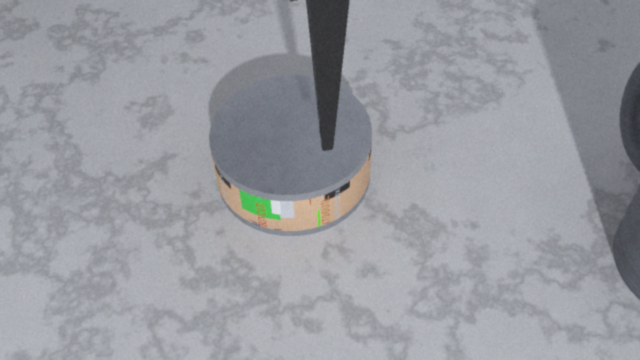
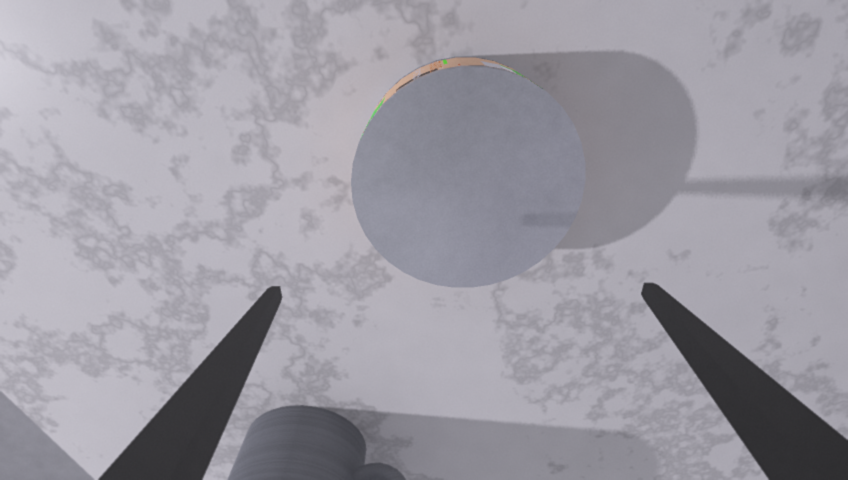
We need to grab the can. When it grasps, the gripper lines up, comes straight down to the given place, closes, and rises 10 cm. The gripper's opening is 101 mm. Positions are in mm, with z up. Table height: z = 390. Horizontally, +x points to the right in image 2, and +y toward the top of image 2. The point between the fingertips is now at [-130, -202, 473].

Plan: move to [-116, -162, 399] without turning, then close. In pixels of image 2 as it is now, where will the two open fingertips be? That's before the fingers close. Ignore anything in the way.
[354, 96] and [616, 93]

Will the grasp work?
No

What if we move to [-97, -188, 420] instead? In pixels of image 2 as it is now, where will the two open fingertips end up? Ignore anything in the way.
[403, 176] and [675, 173]
